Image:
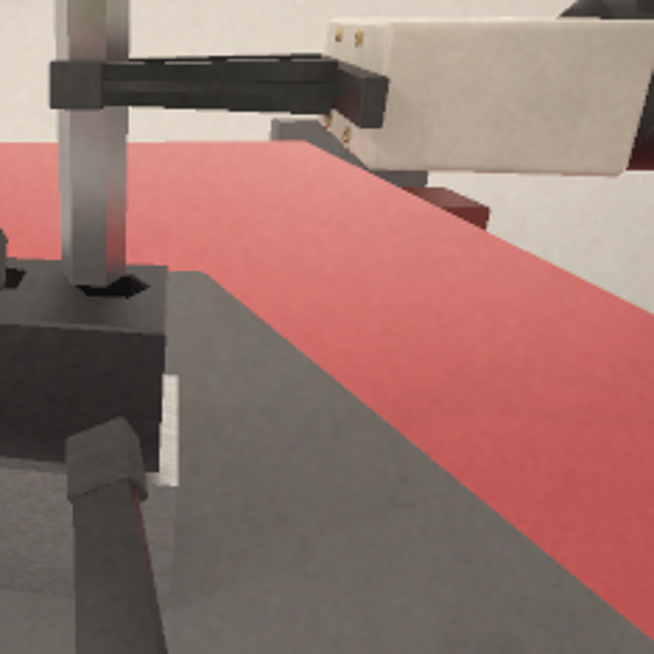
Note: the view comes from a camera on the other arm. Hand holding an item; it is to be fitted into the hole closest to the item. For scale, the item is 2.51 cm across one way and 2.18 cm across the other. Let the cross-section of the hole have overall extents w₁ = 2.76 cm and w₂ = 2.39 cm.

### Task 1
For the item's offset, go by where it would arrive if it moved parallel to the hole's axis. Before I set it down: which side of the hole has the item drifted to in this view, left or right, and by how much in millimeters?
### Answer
Left, 7.0 millimeters
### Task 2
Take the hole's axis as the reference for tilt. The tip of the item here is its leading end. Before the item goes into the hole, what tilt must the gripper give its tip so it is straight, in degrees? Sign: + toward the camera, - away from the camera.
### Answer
+7°
